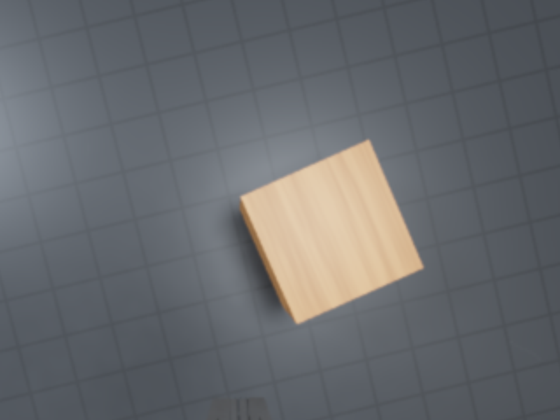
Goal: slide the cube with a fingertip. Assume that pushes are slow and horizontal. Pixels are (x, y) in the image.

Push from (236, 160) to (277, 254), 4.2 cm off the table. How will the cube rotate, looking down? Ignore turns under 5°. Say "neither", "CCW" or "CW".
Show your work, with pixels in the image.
In the image, it goes mostly down.
The center of mass is at (320, 234). Projected to the push's height, it's at (325, 233).
The push's line passes left of the center of mass.
Pushing down, left of the center of mass, turns it counterclockwise.
Answer: CCW
